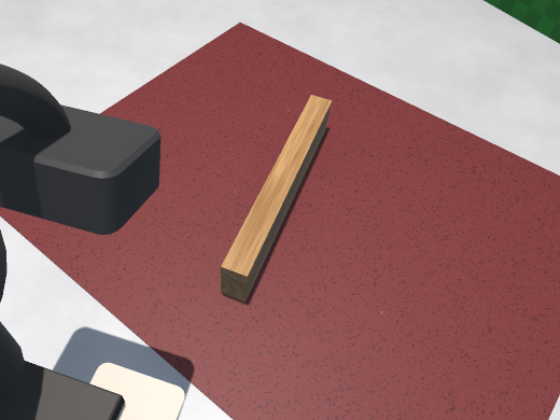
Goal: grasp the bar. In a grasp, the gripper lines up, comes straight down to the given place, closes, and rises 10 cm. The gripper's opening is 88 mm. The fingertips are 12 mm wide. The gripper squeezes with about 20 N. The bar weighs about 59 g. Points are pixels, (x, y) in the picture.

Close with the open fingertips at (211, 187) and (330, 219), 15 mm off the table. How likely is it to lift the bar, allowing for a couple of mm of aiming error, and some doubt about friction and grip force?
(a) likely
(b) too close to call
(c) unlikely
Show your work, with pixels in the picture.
Way in: clear.
The fingers overlap it by 17 mm from their tips.
Width at the pads: 18 mm
Once gripped, the pads press on it head-on.
Weight: about 59 g
Center of mass: (281, 187), 16 mm horizontally from the middle of where it's gripped
The pads can hold that.
Answer: a
